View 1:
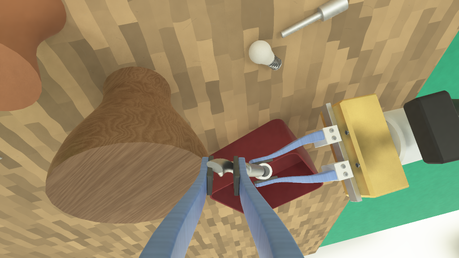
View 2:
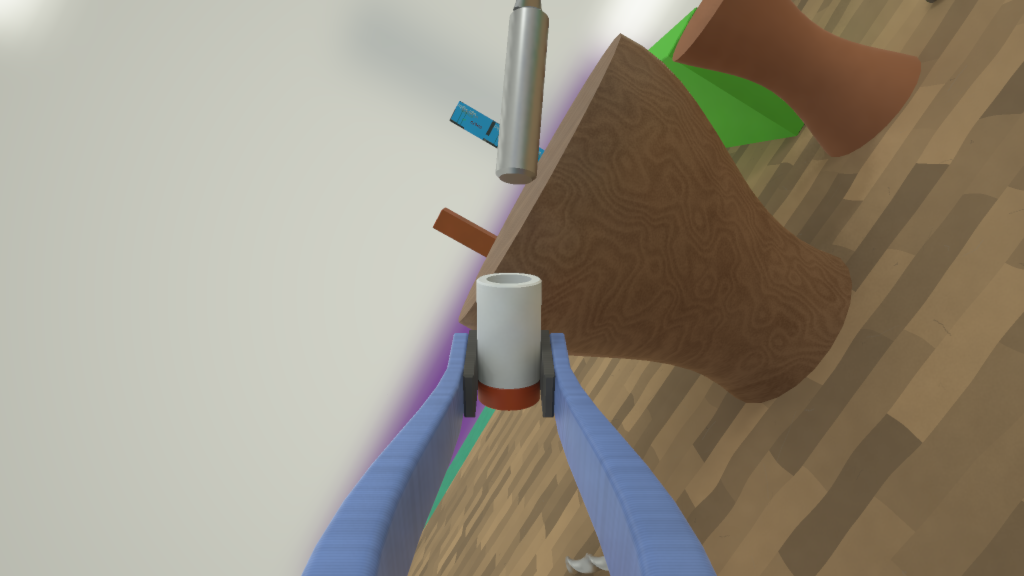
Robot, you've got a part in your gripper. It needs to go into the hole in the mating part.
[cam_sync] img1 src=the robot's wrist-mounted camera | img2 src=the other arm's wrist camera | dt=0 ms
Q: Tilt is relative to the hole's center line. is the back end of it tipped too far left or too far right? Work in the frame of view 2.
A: right
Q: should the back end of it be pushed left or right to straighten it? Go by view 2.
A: left
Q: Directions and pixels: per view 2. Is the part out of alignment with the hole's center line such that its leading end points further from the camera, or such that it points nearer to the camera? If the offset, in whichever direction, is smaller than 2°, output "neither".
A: Nearer
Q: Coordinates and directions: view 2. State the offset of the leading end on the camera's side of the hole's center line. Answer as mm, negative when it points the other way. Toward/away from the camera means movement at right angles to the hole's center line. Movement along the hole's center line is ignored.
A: -7.8
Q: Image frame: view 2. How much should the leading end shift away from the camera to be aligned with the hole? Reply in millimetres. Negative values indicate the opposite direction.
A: -7.8
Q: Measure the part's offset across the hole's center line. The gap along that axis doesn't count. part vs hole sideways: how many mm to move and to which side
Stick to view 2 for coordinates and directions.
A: 1.5 mm, left
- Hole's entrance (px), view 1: (264, 171)
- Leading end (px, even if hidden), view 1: (258, 170)
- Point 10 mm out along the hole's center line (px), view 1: (265, 170)
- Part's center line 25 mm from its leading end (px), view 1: (250, 170)
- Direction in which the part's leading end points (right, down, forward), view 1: [0.35, 0.16, 0.92]
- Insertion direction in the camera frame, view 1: [-0.02, 0.17, 0.98]
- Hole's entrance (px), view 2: (509, 278)
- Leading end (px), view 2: (515, 179)
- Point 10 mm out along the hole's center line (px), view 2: (509, 235)
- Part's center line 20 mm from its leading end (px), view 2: (522, 97)
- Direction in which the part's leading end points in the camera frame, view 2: [-0.08, 0.99, -0.13]
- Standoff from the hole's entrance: 22.0 mm
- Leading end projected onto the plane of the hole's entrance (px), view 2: (515, 272)
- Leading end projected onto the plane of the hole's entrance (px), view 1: (255, 171)
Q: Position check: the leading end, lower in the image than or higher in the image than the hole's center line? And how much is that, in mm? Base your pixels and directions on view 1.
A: Lower, 0.4 mm
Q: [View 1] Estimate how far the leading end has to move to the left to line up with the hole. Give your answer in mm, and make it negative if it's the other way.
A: -7.9
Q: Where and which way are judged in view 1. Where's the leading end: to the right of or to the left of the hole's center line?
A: Left
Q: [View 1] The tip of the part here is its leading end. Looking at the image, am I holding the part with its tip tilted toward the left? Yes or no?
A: No
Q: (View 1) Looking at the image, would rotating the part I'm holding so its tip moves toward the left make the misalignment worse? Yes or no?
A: No
